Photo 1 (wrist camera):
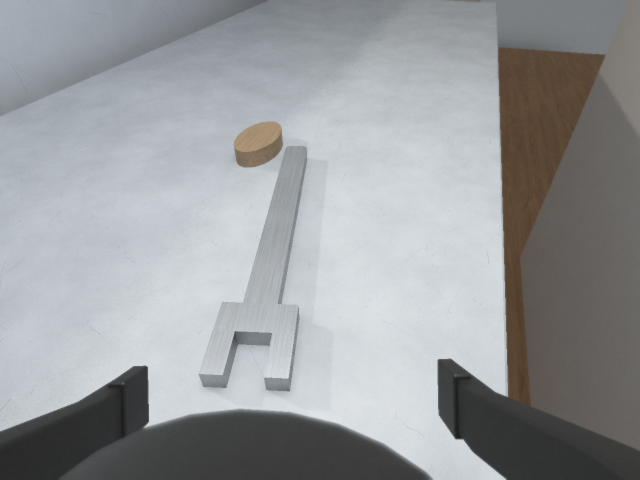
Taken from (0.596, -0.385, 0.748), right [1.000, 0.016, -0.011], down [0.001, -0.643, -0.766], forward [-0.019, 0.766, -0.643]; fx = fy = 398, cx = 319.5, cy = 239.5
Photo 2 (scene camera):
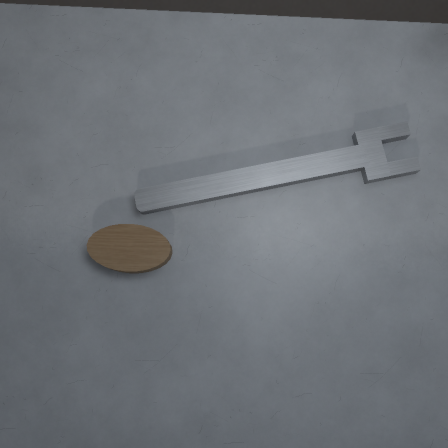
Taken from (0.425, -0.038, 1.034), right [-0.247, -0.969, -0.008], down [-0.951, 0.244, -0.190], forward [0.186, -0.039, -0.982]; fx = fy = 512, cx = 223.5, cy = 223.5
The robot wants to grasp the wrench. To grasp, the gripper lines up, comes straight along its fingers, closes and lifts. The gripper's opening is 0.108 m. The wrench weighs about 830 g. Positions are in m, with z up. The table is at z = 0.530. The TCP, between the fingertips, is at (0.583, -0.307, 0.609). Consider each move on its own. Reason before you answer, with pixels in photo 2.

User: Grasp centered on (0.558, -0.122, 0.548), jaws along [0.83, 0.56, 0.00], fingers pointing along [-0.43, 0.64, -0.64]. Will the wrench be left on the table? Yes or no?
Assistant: Open fingertips: (235, 133) and (318, 204)
Their height above the table: 0.018 m
Way in: clear.
The fingers overlap it by 0.005 m from their tips.
They meet a corner or a slope.
That's too steep for friction to hold.
Answer: Yes

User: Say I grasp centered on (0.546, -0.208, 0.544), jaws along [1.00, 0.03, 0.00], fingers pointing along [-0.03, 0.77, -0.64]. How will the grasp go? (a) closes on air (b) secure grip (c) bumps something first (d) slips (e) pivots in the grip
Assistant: Open fingertips: (344, 110) and (380, 210)
Their height above the table: 0.014 m
Way in: clear.
The fingers overlap it by 0.010 m from their tips.
Width at the pads: 0.052 m
Once gripped, the pads press on it about 5° from head-on.
Weight: about 830 g
Center of mass: (288, 172)
That's more twist than the pads can resist.
Answer: e
